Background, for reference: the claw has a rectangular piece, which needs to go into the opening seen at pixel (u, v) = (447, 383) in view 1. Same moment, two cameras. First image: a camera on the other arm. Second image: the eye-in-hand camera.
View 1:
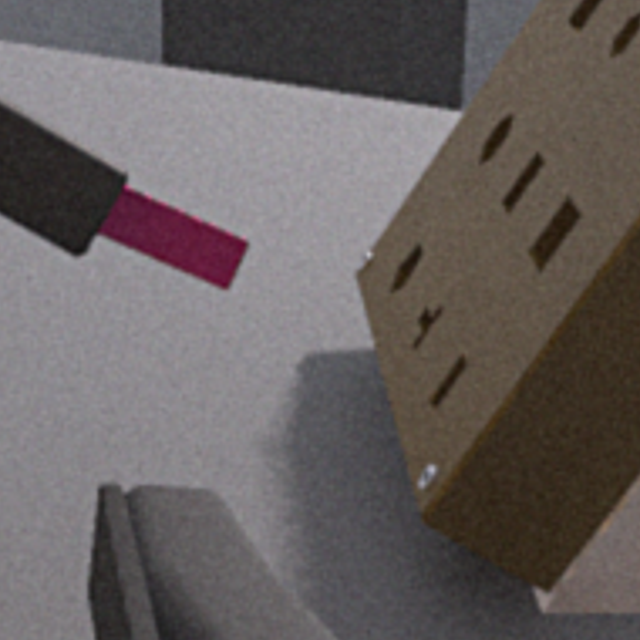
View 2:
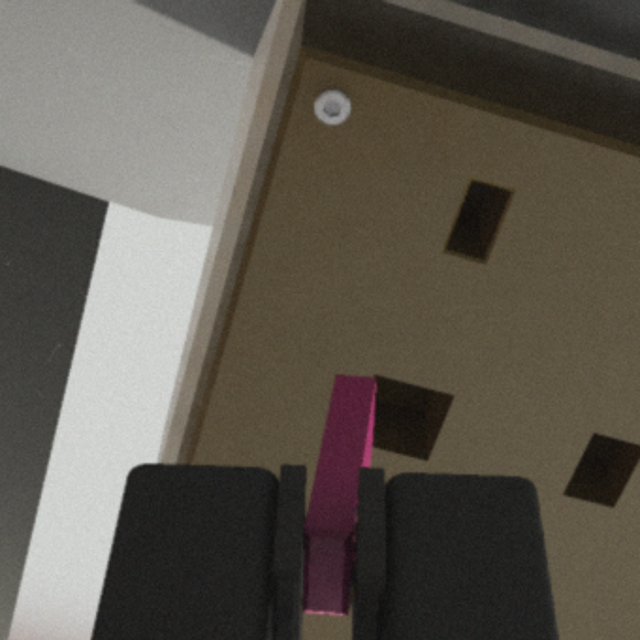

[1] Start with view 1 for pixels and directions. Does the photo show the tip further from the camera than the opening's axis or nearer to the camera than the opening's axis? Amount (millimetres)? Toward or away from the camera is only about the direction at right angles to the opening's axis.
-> nearer, 15 mm
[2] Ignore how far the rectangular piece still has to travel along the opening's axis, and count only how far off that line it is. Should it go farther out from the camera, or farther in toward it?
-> Farther out from the camera, 15 mm.
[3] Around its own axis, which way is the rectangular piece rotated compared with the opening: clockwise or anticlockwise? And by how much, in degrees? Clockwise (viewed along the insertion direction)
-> anticlockwise, 15 degrees
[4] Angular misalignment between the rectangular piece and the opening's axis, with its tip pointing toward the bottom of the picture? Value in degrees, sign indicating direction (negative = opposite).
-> -6
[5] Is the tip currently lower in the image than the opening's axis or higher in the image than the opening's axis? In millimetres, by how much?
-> 0 mm
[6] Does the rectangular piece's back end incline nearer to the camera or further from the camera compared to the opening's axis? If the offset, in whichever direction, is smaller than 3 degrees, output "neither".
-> nearer
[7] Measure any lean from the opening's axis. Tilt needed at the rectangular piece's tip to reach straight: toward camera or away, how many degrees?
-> Toward, 4°
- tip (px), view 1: (237, 265)
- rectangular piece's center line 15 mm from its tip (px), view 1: (153, 228)
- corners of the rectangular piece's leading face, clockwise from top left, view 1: (245, 243), (249, 245), (229, 289), (225, 286)
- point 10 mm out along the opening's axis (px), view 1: (398, 355)
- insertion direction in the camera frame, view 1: [0.86, 0.48, 0.16]
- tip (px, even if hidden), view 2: (354, 411)
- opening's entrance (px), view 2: (478, 222)
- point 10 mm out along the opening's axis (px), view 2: (482, 259)
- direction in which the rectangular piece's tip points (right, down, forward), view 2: [0.09, -0.56, 0.83]
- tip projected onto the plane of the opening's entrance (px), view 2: (357, 214)
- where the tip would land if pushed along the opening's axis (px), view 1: (471, 401)
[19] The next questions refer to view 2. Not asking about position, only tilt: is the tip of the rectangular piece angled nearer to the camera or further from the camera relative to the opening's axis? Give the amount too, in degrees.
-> further, 6 degrees
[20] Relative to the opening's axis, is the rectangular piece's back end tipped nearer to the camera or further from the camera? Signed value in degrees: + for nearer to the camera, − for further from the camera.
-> 6
